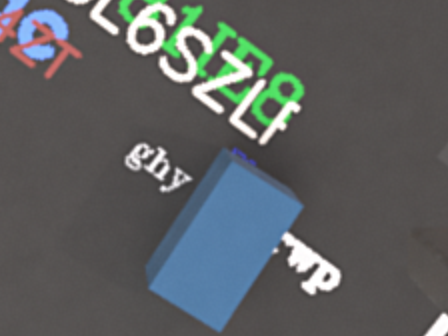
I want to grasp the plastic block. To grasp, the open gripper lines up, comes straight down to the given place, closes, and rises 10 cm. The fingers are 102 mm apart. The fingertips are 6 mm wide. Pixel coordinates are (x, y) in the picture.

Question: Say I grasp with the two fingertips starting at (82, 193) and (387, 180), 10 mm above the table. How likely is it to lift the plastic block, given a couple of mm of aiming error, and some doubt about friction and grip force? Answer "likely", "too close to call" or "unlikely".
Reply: unlikely
